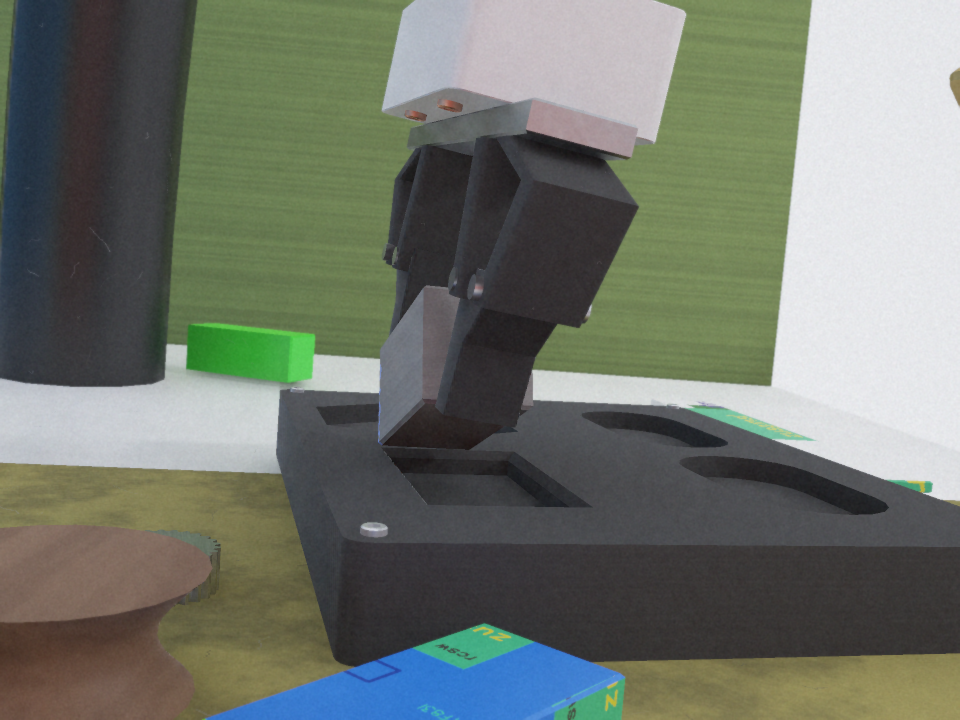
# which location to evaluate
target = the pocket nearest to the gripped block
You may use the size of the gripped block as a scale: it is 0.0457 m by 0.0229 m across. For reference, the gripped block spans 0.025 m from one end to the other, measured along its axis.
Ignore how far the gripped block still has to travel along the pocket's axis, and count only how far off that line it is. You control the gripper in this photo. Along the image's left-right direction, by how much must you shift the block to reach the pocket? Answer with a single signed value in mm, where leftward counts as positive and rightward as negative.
-7 mm
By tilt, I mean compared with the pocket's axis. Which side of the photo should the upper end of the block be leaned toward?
The right.
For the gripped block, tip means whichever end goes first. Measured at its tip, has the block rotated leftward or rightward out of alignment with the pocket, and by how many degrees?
Rightward, 4°
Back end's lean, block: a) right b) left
b
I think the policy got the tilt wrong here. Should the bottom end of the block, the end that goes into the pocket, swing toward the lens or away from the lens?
away
